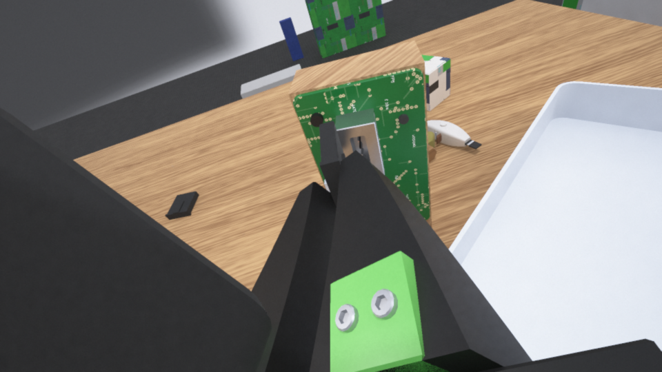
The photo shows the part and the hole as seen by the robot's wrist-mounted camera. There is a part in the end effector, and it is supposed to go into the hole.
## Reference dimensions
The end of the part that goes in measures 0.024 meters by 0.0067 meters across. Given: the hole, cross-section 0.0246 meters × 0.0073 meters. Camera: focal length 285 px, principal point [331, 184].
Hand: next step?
Swing the part's tail end 7° left and 2° to the far side, pivoting on its leading end. Shift the part 14 mm right and 12 mm to the far side. Then push it straight in.

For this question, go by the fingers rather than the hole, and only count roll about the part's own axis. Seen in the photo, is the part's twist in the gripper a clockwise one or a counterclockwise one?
It's a clockwise twist.

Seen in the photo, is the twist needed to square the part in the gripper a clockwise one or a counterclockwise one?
It's a counterclockwise twist.
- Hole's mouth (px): [361, 156]
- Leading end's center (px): [333, 144]
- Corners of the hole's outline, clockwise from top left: [349, 138], [364, 135], [373, 173], [359, 175]
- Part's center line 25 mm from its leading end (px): [337, 179]
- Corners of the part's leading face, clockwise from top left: [318, 124], [333, 120], [346, 162], [333, 165]
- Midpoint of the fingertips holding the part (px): [338, 179]
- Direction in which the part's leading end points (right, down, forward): [-0.06, -0.67, 0.74]
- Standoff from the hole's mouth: 6 mm
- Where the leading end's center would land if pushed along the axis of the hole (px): [334, 137]
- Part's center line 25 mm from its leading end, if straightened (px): [330, 181]
